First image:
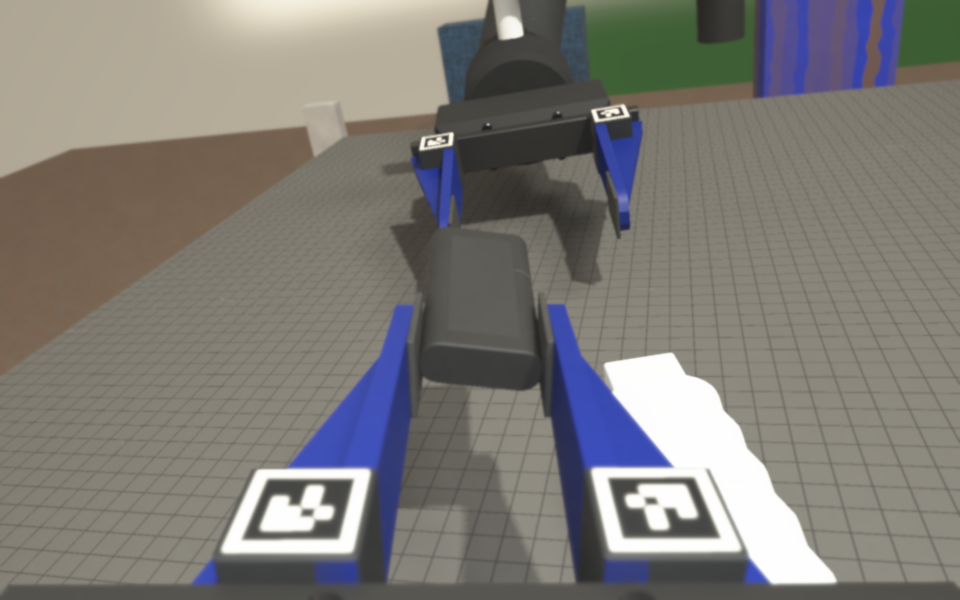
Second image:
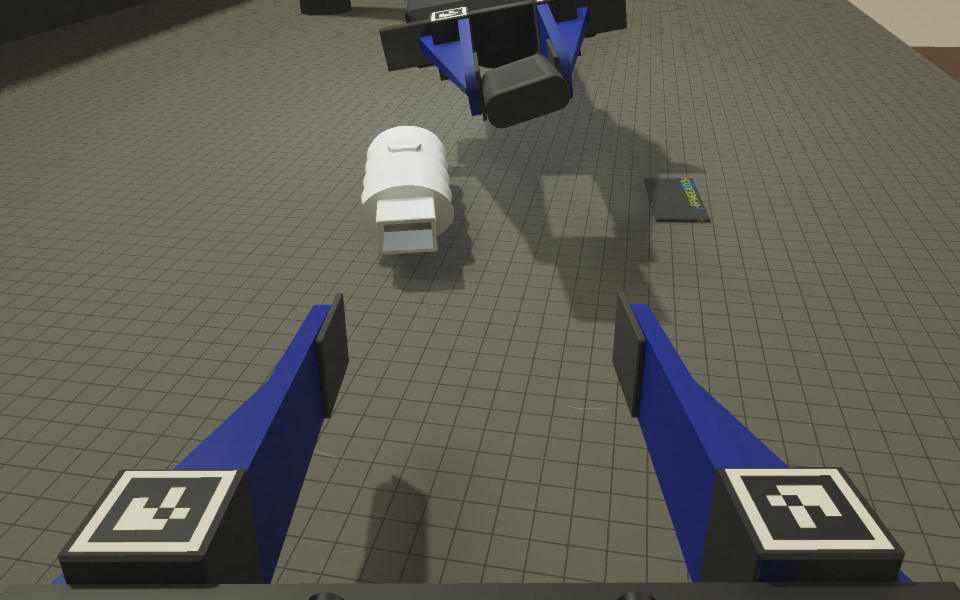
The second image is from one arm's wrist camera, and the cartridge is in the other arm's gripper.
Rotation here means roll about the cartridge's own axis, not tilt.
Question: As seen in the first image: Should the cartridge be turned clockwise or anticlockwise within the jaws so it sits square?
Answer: anticlockwise
